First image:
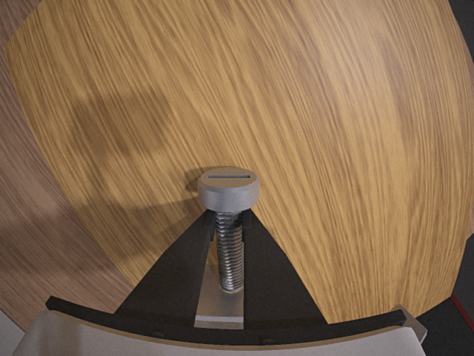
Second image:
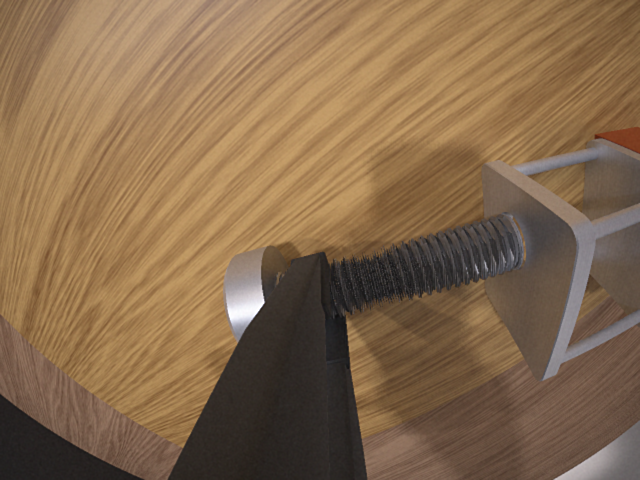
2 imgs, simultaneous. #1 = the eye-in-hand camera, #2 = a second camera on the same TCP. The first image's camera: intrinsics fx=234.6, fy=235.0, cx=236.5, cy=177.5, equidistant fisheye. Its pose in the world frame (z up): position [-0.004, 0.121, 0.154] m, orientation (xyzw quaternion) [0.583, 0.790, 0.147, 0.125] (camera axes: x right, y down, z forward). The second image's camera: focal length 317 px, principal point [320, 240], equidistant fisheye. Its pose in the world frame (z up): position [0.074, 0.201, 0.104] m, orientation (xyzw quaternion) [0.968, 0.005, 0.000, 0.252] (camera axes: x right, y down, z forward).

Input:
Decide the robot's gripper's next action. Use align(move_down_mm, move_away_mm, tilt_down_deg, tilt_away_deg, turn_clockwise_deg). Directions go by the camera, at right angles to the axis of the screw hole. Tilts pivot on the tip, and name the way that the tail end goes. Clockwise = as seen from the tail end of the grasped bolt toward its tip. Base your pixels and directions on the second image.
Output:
align(0.0, 0.1, 0, 0, 0)
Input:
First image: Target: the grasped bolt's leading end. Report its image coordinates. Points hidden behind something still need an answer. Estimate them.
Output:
[231, 283]
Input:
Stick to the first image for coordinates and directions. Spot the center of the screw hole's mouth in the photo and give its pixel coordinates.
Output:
[231, 283]
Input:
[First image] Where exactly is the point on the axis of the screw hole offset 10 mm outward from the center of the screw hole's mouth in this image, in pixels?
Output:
[231, 275]
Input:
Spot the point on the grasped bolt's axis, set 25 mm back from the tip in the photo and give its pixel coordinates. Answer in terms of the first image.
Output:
[230, 261]
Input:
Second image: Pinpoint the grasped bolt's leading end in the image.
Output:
[510, 241]
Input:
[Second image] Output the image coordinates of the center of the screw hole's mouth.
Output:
[511, 241]
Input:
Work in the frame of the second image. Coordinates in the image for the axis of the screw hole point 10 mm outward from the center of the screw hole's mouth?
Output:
[485, 248]
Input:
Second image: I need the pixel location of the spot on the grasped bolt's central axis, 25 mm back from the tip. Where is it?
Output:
[444, 260]
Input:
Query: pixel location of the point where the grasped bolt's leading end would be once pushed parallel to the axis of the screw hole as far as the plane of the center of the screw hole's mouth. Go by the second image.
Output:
[511, 241]
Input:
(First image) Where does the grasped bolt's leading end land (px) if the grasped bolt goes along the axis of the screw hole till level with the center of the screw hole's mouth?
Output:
[231, 284]
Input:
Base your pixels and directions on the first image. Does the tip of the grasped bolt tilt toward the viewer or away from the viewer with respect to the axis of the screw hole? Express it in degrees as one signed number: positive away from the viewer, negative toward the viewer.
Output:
0
